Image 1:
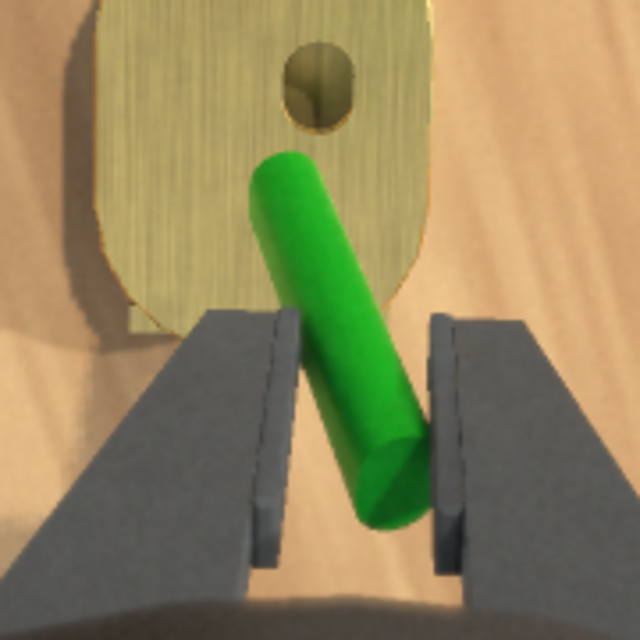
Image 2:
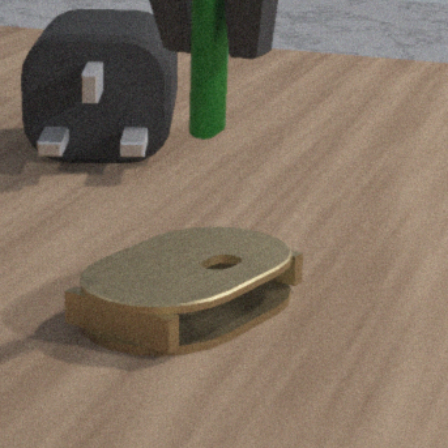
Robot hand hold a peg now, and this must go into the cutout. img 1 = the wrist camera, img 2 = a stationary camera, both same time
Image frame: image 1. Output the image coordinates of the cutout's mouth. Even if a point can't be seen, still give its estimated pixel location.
(318, 88)
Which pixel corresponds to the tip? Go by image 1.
(283, 193)
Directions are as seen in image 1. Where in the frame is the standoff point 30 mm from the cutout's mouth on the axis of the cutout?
(325, 192)
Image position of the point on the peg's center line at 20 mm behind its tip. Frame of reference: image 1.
(346, 351)
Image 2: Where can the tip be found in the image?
(207, 128)
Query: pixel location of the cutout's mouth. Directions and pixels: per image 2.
(221, 262)
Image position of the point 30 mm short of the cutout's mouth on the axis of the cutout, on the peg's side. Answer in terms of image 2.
(222, 126)
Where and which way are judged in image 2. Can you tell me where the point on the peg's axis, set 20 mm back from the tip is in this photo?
(209, 47)
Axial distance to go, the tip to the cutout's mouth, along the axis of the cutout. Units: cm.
2.91 cm
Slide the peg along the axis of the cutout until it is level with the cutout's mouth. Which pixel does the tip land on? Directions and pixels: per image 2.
(207, 259)
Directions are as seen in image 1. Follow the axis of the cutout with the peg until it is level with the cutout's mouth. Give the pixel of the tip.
(284, 92)
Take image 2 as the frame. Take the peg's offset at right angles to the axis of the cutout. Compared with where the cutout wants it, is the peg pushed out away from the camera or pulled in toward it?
Pushed out
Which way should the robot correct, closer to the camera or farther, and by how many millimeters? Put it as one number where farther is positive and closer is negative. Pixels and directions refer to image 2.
-1.7 mm
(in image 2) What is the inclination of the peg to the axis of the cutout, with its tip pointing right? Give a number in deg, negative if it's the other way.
-1.5
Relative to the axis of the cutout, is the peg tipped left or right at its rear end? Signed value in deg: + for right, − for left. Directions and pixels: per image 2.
1.5
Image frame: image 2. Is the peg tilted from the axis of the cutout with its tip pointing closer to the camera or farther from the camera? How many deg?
21.0 degrees farther
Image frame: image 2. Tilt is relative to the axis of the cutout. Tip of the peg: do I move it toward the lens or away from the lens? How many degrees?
Toward the lens, 21.0°
